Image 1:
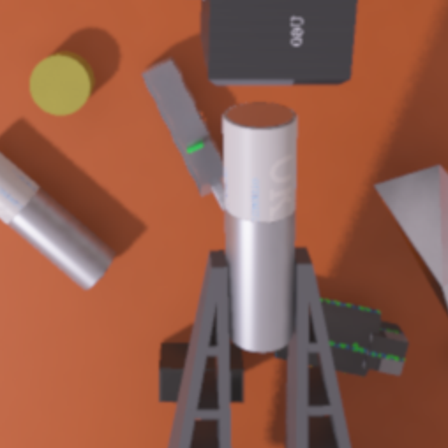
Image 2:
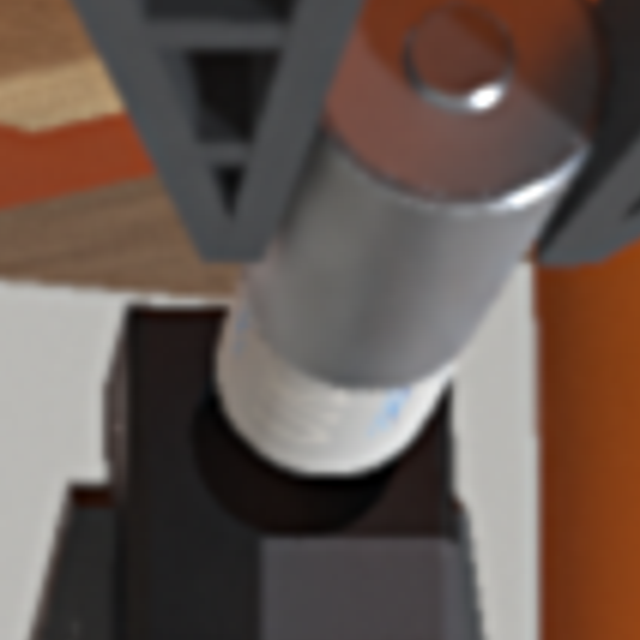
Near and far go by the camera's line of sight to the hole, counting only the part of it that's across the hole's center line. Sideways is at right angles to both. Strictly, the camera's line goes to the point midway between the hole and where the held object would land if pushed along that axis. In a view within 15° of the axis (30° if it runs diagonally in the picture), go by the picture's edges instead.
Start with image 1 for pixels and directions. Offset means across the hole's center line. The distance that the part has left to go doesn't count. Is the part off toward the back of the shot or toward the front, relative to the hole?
Toward the back
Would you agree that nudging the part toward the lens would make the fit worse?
No
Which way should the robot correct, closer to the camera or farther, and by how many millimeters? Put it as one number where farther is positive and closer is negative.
-1.8 mm
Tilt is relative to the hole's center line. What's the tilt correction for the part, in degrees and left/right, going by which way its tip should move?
2° right
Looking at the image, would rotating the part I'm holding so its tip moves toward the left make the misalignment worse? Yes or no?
Yes
